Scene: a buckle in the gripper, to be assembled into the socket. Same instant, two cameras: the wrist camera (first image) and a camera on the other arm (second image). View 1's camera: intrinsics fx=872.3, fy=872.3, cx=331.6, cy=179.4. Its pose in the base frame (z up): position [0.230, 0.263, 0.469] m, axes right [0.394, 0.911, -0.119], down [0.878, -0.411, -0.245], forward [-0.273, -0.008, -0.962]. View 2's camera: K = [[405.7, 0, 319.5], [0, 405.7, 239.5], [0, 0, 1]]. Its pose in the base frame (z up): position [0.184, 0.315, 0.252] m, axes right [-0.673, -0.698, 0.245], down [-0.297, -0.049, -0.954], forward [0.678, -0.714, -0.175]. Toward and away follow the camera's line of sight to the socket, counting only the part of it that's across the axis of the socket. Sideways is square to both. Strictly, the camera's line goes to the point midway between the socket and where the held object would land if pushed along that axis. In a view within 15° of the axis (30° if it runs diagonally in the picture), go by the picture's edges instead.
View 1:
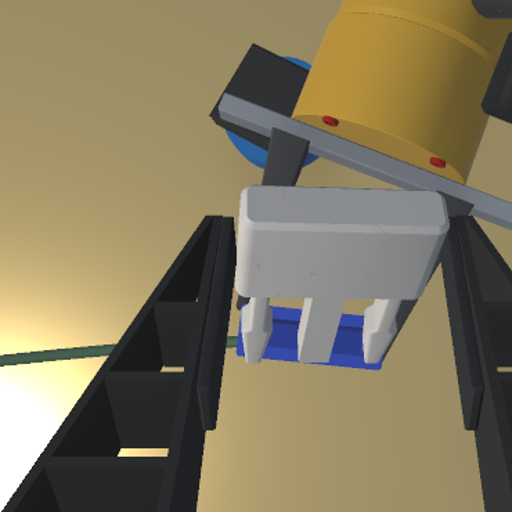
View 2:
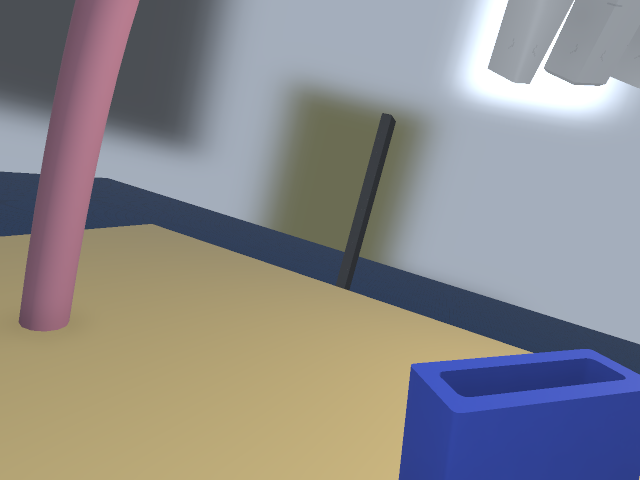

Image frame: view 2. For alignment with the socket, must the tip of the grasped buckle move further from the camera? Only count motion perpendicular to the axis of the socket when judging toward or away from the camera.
no

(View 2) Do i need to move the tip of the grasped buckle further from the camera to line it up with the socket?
no

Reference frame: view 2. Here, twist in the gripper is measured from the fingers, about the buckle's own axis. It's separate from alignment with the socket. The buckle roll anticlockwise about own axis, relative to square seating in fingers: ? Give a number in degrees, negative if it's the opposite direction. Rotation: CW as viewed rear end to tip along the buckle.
4

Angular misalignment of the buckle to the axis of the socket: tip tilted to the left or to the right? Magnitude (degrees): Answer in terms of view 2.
left, 18 degrees

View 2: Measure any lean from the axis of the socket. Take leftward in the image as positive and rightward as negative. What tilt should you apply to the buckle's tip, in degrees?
-18°

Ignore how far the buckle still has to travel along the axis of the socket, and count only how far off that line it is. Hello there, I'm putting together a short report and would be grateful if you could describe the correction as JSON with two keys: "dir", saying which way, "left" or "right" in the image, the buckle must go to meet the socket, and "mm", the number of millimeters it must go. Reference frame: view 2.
{"dir": "right", "mm": 2}

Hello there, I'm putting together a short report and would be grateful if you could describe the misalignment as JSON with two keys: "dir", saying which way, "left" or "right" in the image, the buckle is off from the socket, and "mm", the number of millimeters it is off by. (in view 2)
{"dir": "left", "mm": 2}

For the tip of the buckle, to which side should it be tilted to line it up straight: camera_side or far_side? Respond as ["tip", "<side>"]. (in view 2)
["tip", "camera_side"]

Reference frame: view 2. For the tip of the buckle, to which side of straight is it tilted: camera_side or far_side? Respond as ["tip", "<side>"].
["tip", "far_side"]

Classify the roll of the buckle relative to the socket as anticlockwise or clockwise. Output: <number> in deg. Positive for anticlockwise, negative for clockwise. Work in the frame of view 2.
7

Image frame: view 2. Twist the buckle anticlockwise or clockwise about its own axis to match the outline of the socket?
clockwise

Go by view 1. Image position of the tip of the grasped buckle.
(312, 349)

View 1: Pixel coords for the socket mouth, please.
(311, 336)

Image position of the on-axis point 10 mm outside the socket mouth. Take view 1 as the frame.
(313, 335)

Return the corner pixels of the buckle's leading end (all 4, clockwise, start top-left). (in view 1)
(245, 335), (376, 336), (379, 363), (245, 363)

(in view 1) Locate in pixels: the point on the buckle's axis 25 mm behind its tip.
(326, 289)

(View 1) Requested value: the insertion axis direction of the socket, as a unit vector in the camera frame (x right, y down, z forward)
[-0.07, 0.20, 0.98]

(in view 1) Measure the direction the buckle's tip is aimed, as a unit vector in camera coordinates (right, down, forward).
[-0.13, 0.62, 0.77]

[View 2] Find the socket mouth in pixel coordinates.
(533, 375)

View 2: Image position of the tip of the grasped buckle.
(572, 78)

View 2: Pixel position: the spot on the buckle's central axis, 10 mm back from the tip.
(608, 8)

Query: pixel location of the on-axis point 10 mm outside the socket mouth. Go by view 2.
(543, 321)

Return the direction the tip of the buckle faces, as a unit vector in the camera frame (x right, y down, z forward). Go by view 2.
[-0.14, 0.77, 0.62]

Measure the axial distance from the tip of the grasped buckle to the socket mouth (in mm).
49 mm

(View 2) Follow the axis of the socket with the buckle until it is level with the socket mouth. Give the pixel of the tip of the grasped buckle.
(524, 363)

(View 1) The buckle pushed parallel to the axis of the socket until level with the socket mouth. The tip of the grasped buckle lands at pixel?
(304, 351)
